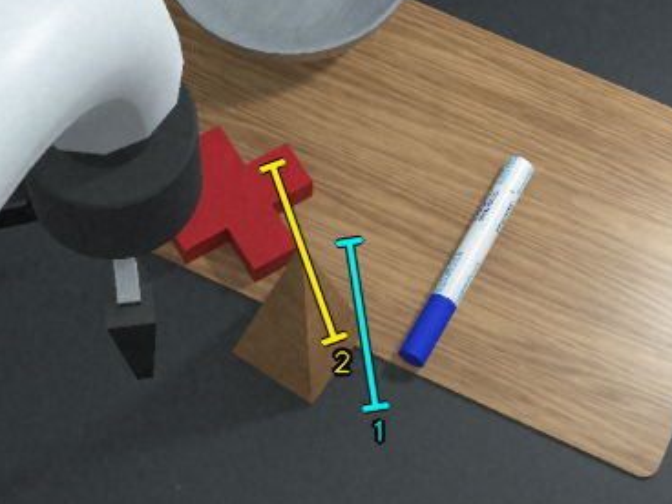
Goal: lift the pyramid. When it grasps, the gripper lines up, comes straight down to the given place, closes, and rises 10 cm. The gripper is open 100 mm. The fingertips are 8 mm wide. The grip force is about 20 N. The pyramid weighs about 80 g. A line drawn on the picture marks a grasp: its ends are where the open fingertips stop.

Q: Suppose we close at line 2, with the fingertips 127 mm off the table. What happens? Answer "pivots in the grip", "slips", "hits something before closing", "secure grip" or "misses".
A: secure grip
